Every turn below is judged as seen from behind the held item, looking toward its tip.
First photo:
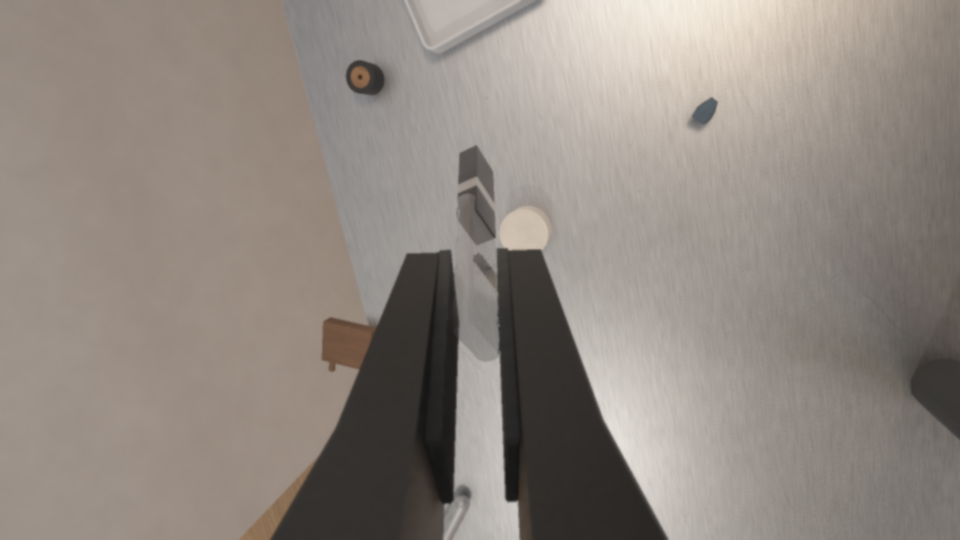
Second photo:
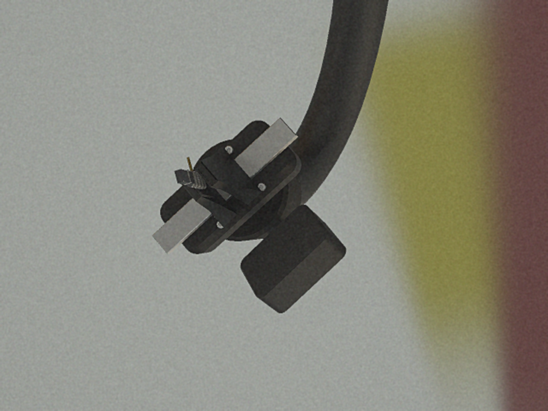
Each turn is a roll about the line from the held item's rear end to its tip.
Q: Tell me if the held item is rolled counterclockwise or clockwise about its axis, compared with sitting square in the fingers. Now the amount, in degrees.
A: 26 degrees counterclockwise

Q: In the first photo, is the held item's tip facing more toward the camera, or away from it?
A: away

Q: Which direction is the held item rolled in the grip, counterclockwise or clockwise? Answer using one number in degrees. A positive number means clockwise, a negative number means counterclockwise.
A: -26
